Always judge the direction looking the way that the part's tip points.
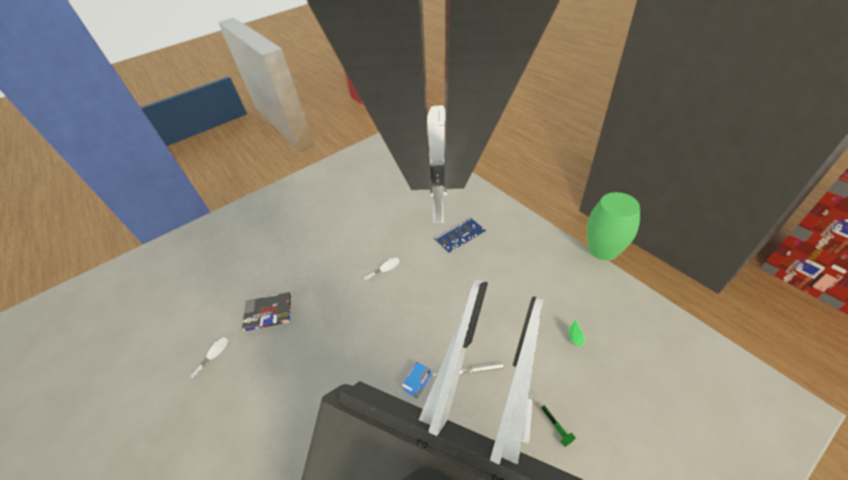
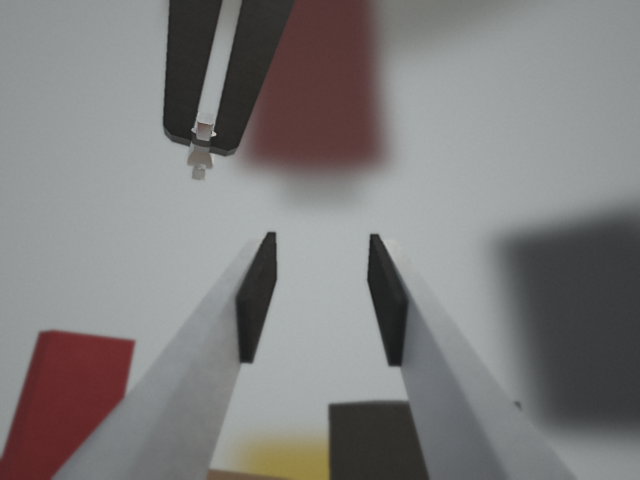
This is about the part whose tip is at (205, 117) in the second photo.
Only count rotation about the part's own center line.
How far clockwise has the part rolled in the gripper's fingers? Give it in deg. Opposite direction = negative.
5
